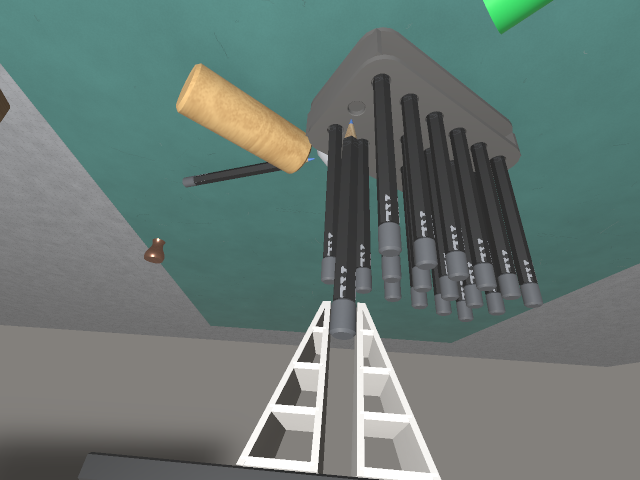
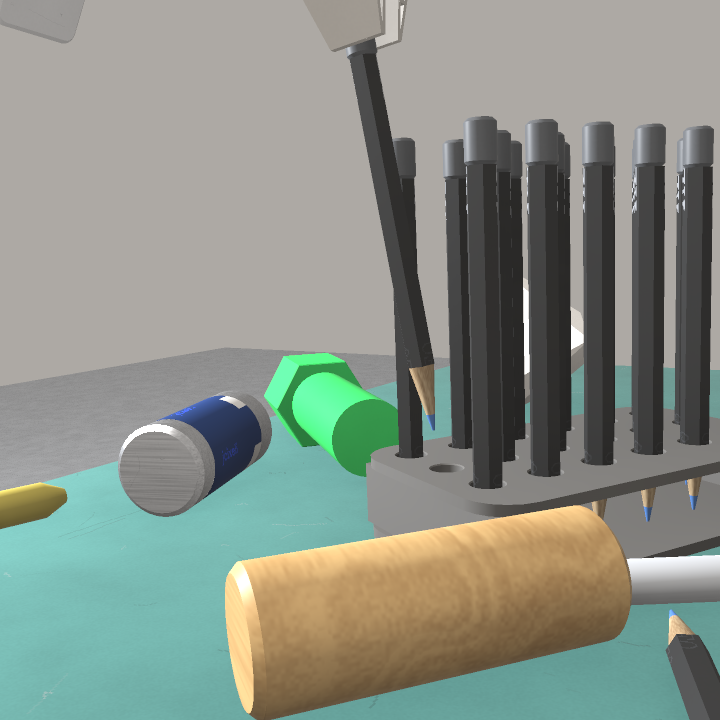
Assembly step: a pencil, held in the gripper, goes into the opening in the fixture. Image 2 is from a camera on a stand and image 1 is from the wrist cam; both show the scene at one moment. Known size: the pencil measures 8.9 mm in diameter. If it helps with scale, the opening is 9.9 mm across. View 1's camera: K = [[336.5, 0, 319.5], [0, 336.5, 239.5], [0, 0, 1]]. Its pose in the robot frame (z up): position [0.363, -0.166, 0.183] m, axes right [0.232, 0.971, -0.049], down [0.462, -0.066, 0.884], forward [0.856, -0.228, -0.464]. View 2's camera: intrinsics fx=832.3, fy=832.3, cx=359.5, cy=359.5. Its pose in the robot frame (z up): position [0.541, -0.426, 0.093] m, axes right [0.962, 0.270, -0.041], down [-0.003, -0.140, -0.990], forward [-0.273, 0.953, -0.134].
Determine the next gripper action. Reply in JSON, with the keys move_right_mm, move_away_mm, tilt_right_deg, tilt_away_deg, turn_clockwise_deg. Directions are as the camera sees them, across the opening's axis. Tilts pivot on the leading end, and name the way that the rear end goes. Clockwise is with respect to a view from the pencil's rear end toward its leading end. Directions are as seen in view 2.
{"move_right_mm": 3.6, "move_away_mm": 1.8, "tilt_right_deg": 9, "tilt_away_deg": -2, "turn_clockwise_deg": 0}
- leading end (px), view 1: (351, 120)
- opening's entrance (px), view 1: (356, 108)
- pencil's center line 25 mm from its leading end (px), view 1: (350, 149)
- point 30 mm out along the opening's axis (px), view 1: (356, 148)
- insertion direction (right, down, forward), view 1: [0.05, -0.88, 0.46]
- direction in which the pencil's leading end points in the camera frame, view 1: [0.08, -0.80, 0.60]
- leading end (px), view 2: (433, 430)
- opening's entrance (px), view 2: (446, 467)
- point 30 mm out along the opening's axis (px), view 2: (443, 369)
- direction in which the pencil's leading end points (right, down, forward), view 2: [0.19, 0.98, 0.08]
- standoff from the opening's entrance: 12.1 mm
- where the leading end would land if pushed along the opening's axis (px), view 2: (434, 469)
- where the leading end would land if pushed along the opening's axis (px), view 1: (351, 104)
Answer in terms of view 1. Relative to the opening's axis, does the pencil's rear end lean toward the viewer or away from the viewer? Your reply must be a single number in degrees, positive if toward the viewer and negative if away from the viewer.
+9
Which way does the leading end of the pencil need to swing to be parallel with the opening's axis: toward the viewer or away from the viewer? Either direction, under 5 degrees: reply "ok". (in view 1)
toward
